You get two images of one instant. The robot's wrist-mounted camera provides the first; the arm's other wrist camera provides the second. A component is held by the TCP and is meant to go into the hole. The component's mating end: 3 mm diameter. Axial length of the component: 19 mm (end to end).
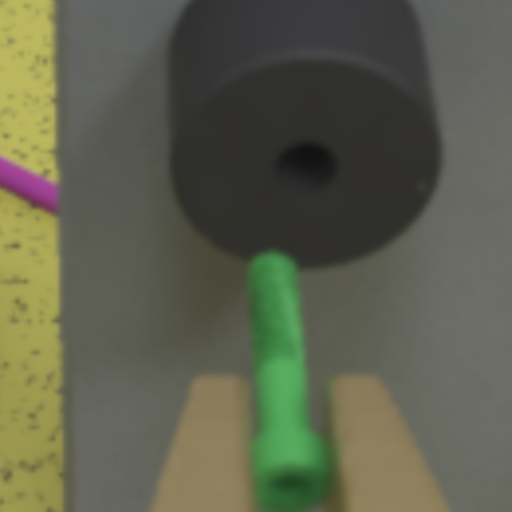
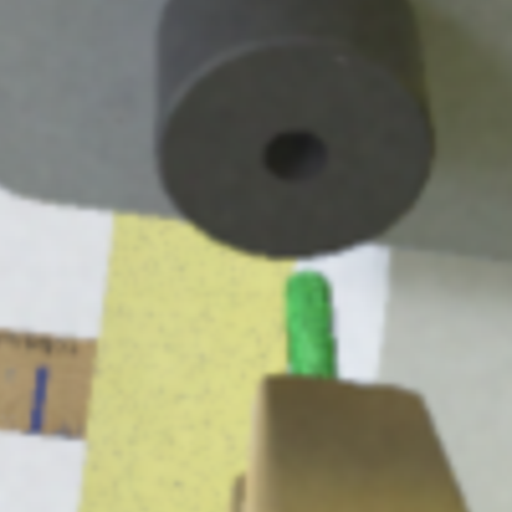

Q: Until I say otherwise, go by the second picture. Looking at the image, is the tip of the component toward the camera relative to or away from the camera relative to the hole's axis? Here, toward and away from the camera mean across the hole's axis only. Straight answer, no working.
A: away
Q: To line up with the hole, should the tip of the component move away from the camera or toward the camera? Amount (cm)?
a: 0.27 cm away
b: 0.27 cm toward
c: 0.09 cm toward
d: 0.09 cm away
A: b
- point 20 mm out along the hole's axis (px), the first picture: (326, 376)
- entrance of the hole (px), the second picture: (295, 156)
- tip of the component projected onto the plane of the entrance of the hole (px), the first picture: (264, 178)
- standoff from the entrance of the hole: 0.95 cm
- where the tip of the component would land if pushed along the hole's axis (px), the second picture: (300, 190)
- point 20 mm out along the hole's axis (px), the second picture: (309, 370)
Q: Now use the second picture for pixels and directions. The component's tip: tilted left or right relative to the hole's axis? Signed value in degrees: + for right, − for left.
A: 0
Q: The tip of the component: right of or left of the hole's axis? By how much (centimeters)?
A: right, 0.02 cm
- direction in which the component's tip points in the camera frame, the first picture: [0.00, -0.68, 0.74]
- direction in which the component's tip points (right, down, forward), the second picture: [0.00, -0.68, 0.74]
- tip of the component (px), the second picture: (307, 287)
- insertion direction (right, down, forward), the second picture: [0.01, -0.68, 0.74]
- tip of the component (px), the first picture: (271, 272)
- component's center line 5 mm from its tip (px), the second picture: (311, 342)
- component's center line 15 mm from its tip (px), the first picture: (285, 442)
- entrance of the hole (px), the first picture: (306, 168)
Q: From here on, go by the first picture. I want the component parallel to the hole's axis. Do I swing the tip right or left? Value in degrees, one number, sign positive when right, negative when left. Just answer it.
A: 0
